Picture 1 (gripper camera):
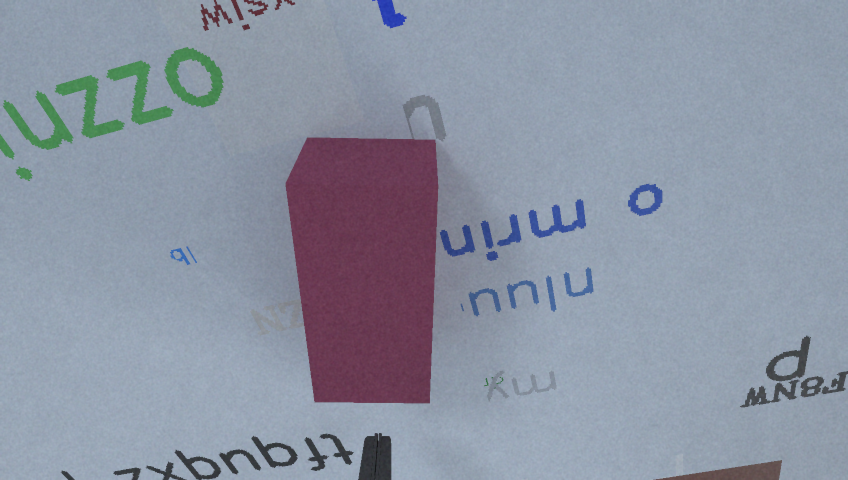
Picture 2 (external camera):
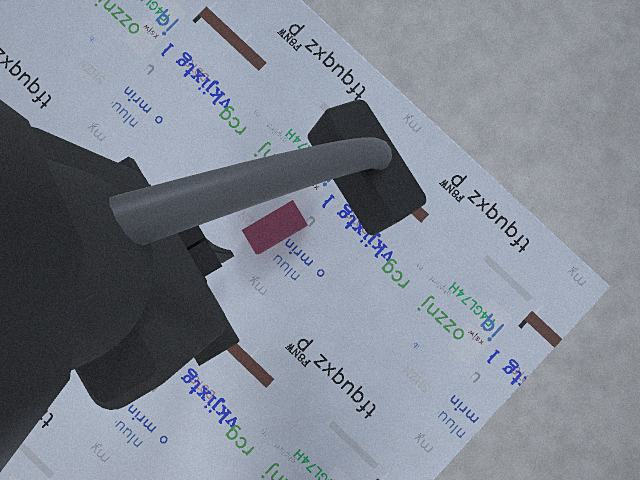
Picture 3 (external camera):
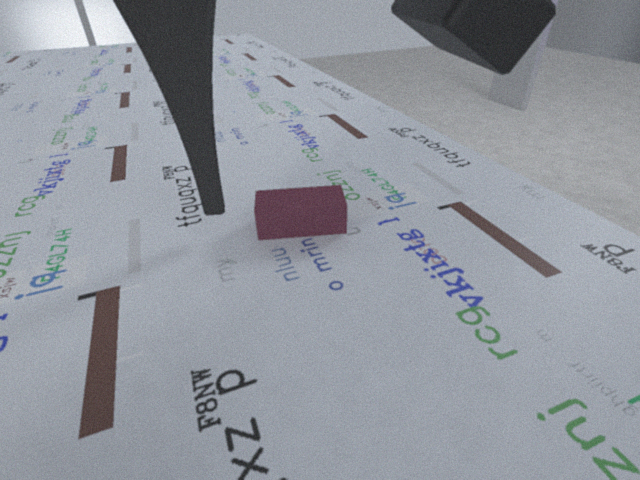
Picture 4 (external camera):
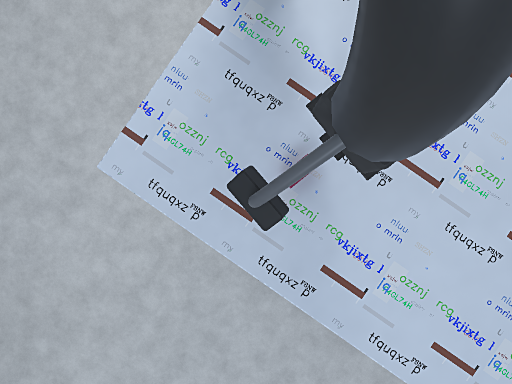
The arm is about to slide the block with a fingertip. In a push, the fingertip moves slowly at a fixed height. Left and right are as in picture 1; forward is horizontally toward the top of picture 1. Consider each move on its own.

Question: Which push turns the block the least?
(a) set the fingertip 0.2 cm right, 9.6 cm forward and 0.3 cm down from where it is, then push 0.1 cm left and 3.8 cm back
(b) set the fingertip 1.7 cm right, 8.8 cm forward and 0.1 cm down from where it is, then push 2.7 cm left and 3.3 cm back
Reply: (a)
